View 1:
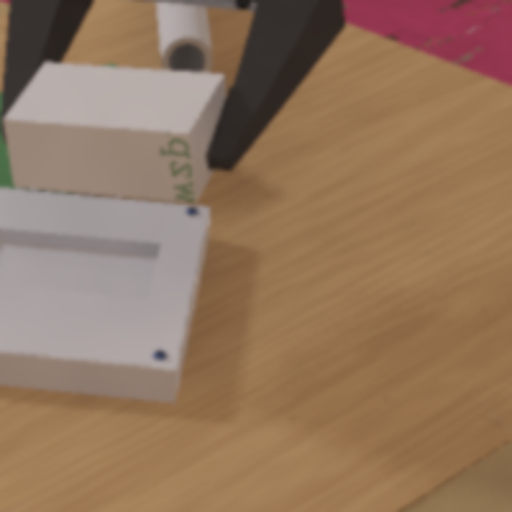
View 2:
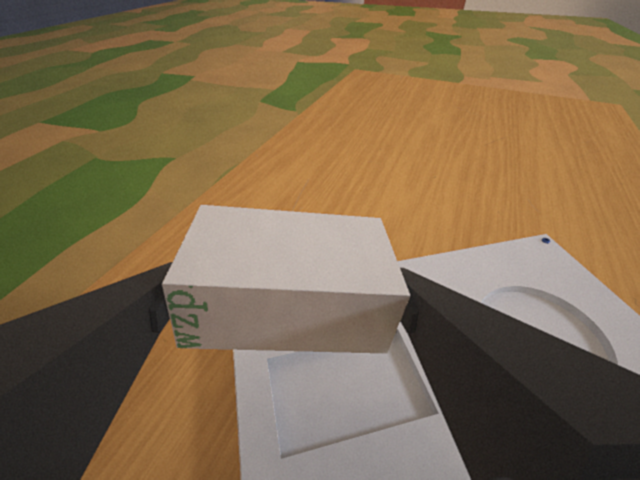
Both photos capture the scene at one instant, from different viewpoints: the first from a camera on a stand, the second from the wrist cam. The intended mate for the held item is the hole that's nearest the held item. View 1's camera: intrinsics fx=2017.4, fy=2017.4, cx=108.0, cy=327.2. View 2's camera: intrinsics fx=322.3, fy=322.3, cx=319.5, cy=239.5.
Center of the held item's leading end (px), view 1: (122, 165)
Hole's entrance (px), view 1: (63, 261)
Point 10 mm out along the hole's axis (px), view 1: (64, 233)
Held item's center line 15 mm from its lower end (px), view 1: (117, 120)
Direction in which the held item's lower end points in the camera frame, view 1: [0.11, 0.81, 0.57]
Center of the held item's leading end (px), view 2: (287, 303)
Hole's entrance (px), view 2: (347, 384)
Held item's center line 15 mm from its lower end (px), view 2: (290, 266)
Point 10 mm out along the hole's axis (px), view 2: (349, 372)
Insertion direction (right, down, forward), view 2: [-0.01, 0.73, 0.68]
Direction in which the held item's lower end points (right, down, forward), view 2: [-0.12, 0.80, 0.58]
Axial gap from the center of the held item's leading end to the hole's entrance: 0.0408 m
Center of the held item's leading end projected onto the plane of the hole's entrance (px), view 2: (293, 365)
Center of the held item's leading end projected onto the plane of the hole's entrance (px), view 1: (117, 286)
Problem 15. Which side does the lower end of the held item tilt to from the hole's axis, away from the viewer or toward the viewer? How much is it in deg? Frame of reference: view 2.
Toward, 7 degrees
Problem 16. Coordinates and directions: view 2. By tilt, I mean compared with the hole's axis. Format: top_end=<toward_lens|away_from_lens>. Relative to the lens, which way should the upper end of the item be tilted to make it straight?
top_end=toward_lens
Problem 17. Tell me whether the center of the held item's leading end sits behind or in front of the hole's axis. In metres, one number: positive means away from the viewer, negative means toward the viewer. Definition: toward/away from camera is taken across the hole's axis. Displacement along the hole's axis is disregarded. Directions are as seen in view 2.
0.0065
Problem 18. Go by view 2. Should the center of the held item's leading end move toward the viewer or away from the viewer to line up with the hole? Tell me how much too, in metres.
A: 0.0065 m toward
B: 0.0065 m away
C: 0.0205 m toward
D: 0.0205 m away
A
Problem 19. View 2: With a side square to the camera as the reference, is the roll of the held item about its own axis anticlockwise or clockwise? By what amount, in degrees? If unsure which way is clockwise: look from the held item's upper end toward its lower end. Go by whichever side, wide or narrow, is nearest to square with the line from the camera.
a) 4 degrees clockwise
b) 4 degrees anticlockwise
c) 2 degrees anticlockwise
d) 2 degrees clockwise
c
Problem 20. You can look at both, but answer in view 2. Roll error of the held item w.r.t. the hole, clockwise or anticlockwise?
Clockwise
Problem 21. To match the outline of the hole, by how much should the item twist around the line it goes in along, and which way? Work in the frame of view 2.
Anticlockwise, 12°.
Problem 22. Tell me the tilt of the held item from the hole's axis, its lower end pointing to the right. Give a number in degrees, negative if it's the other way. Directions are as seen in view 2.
-6
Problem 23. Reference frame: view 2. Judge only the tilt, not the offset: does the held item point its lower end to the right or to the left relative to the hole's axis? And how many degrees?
Left, 6 degrees
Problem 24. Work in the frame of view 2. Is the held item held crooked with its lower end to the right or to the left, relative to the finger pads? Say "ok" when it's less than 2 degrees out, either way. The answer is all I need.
Left
